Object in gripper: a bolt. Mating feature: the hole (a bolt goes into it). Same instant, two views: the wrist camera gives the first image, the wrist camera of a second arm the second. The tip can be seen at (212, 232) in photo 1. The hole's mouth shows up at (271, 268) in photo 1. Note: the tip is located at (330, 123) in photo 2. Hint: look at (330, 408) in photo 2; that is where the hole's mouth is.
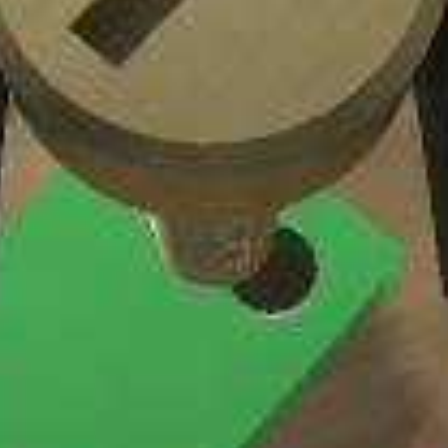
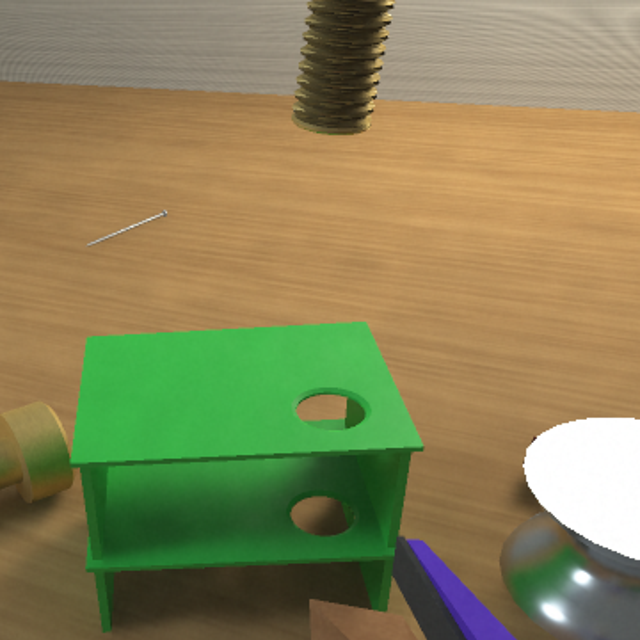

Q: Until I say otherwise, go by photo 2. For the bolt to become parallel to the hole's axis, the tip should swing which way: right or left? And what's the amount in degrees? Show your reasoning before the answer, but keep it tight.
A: Tip at (330, 123)
20 mm back along its center line: (345, 34)
If it were straight, that would be at (335, 34)
The difference has a component of 9.4 px right
At about 4.45 px/mm, that's 9.4 / 4.45 = 2.1 mm
Its tail end leans asin(2.1 / 20) = 6° that way, so its tip points left
Answer: 6° right
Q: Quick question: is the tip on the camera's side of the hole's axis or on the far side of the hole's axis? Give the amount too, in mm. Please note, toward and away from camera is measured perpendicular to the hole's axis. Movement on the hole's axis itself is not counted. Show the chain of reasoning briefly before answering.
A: Tip at (330, 123), hole at (330, 408)
Gap along the axis ≈ 82.4 mm
Pushed straight in, it lands at (312, 404)
Its miss has a component of 2.8 px away from the camera
Scale that way ≈ 1.83 px/mm
Offset = 2.8 / 1.83 = 1.5 mm
Answer: 1.5 mm to the far side
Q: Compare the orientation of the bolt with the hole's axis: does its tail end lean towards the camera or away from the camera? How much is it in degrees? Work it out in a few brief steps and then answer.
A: If it were straight, the bolt would be seen about 75° from end-on
It's seen about 74° from end-on
Its tail end leans 75 - 74 = 1° towards the camera, so its tip points away from the camera
Answer: 1° towards
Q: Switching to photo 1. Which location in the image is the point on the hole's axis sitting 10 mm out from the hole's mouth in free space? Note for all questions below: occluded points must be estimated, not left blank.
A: (269, 264)
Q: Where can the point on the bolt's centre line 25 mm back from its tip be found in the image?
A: (212, 201)
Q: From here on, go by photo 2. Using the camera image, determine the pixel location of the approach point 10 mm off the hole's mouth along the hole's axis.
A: (333, 379)
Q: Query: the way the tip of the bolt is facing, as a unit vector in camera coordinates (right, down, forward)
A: [-0.04, 0.80, 0.60]
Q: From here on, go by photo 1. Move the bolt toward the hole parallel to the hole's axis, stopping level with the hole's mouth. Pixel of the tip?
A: (247, 278)
